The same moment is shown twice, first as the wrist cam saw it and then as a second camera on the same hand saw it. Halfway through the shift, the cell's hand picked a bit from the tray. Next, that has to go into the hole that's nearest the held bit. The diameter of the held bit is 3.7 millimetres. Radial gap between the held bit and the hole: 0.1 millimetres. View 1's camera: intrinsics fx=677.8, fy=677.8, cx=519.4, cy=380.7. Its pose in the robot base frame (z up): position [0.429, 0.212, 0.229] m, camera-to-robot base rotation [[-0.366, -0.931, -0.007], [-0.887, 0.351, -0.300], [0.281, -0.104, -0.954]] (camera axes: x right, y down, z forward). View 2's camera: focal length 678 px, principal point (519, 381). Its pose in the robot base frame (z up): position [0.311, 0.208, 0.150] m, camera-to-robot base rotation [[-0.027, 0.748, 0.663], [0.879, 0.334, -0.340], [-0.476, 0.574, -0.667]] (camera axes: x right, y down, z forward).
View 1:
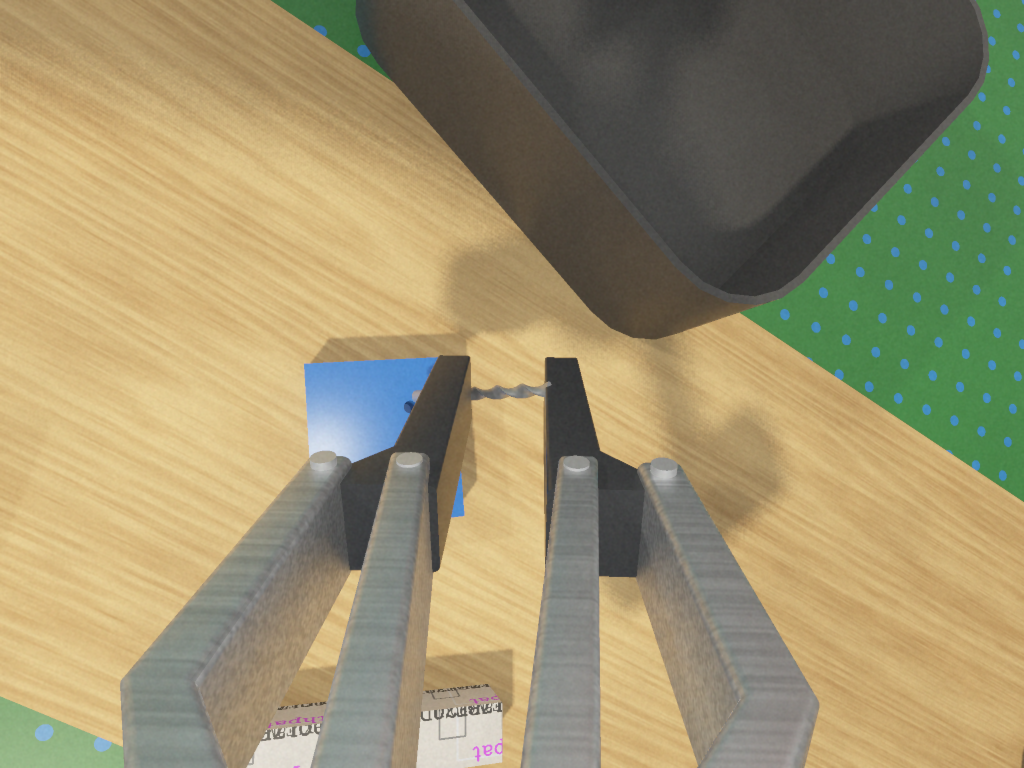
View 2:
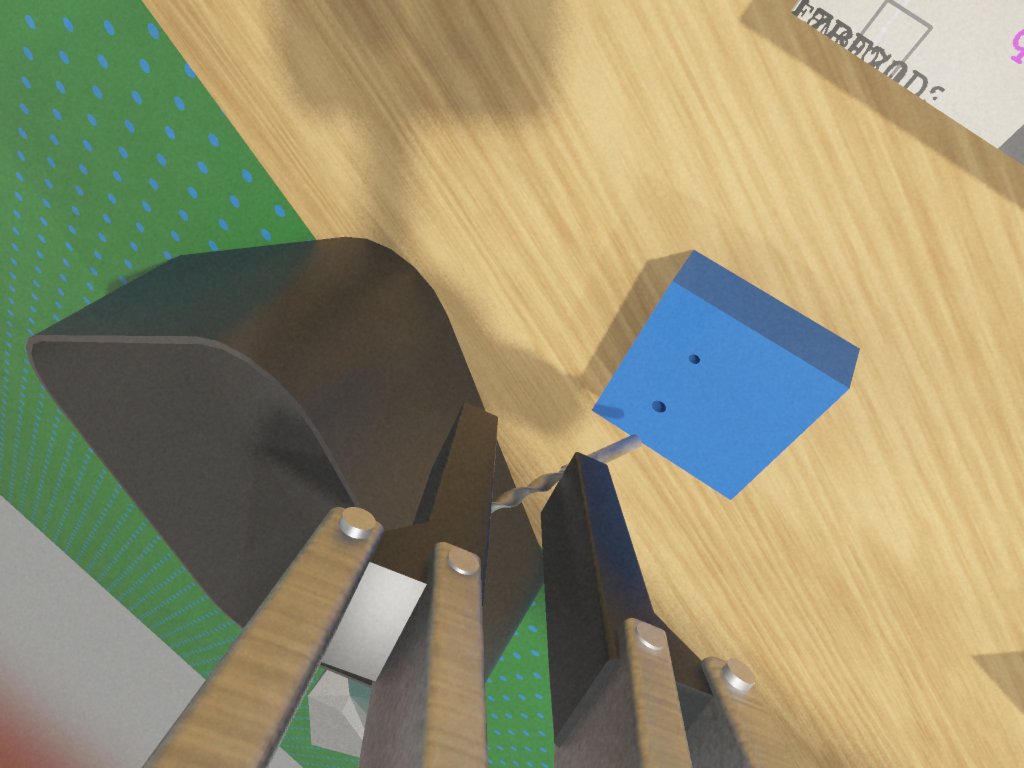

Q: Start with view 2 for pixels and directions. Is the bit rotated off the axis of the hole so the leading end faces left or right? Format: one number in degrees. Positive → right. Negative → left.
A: 24
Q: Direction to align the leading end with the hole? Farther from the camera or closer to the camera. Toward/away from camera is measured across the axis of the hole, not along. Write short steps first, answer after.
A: Leading end at (636, 440), hole at (658, 406)
Gap along the axis ≈ 12.5 mm
Pushed straight in, it lands at (653, 410)
Its miss has a component of 5.9 px farther from the camera
Scale that way ≈ 2.77 px/mm
Offset = 5.9 / 2.77 = 2.1 mm
So: closer
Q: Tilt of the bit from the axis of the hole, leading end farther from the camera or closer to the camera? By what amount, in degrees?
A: farther, 7°
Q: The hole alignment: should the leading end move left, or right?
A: right
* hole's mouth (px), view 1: (410, 406)
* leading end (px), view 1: (416, 396)
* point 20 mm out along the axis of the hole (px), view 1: (419, 402)
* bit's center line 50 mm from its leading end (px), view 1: (532, 390)
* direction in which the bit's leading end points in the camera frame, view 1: [-0.66, 0.05, 0.75]
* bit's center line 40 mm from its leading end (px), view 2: (514, 496)
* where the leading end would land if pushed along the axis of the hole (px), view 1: (411, 399)
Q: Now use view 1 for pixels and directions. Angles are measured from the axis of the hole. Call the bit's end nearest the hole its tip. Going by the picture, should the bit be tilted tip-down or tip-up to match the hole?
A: tip-down
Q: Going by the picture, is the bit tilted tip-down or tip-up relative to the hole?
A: tip-up
